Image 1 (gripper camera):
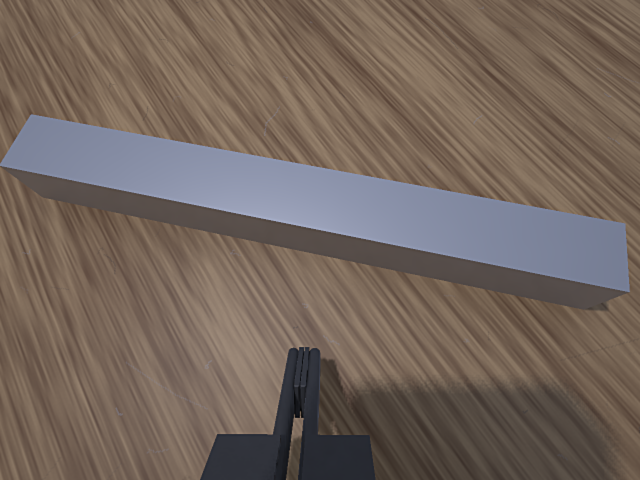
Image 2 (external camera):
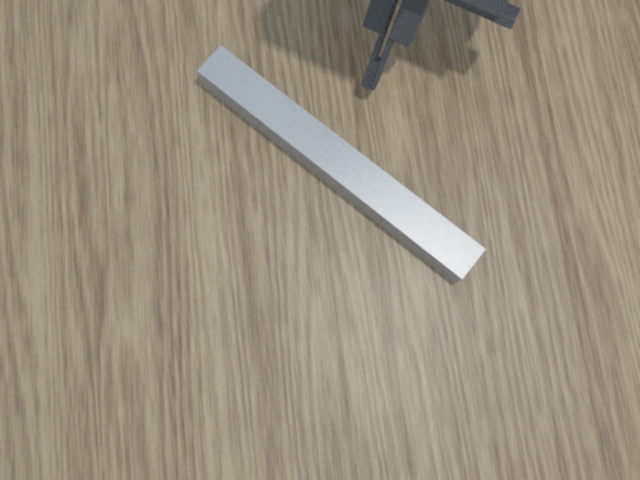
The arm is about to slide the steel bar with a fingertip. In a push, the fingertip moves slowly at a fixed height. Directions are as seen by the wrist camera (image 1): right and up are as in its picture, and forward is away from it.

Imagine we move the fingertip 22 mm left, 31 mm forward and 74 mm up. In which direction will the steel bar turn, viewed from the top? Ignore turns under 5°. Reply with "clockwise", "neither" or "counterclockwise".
clockwise
